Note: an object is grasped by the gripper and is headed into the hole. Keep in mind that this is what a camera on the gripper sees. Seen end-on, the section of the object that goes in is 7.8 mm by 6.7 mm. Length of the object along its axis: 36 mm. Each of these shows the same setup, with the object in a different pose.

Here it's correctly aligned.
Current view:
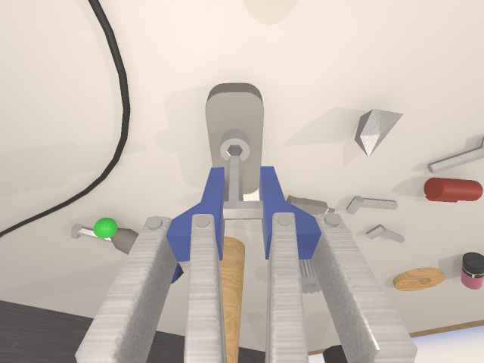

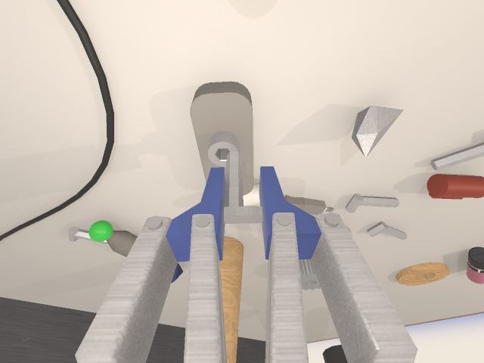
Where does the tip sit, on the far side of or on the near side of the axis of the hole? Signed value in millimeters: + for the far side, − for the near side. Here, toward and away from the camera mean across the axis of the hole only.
-2.0
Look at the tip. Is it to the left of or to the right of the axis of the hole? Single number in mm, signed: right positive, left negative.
+5.4
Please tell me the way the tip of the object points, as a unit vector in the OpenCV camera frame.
[-0.02, -0.82, 0.57]

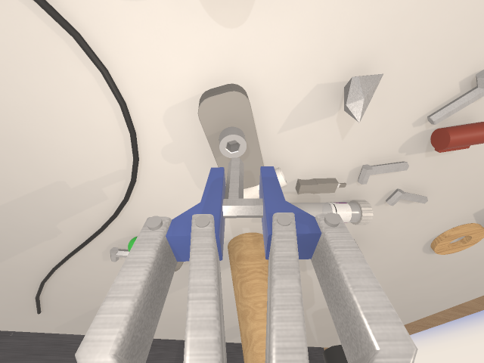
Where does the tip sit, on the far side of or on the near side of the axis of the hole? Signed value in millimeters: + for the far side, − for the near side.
-2.0
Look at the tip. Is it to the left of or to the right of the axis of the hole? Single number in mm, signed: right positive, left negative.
+0.5
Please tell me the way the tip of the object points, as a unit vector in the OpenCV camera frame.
[0.01, -0.62, 0.79]
